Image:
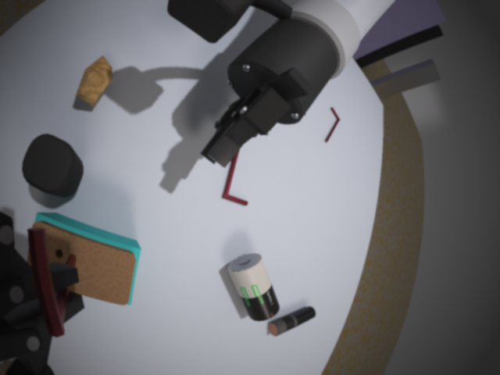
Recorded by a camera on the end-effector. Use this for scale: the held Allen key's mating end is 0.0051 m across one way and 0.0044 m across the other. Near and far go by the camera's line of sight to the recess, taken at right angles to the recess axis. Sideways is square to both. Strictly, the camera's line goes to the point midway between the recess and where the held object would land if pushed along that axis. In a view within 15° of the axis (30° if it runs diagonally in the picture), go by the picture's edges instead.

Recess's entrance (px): (59, 253)
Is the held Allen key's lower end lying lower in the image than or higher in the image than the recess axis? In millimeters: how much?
6.7 mm lower
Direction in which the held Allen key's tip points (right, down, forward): [-0.66, 0.05, 0.75]
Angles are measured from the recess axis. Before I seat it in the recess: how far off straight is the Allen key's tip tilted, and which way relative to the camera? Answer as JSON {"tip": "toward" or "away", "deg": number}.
{"tip": "away", "deg": 4}
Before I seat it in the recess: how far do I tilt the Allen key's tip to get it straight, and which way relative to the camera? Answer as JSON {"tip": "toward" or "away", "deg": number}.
{"tip": "toward", "deg": 4}
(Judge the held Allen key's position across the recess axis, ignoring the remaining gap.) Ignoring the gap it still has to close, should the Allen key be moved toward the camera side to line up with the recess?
No
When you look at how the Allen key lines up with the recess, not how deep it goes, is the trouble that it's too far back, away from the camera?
No
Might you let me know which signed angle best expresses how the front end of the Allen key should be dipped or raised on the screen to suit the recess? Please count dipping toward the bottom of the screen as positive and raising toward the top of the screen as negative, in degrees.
+6°
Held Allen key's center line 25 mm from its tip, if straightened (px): (61, 269)
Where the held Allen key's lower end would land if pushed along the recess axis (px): (73, 257)
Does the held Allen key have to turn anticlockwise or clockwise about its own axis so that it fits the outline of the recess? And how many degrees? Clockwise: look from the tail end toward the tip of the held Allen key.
Can't tell exactly from this view: somewhere between 34 degrees clockwise and 3 degrees clockwise. A closer look or another angle would help.
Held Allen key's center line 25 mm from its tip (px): (68, 272)
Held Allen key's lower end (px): (72, 258)
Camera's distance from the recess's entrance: 13.4 cm
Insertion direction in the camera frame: [-0.56, 0.10, 0.82]
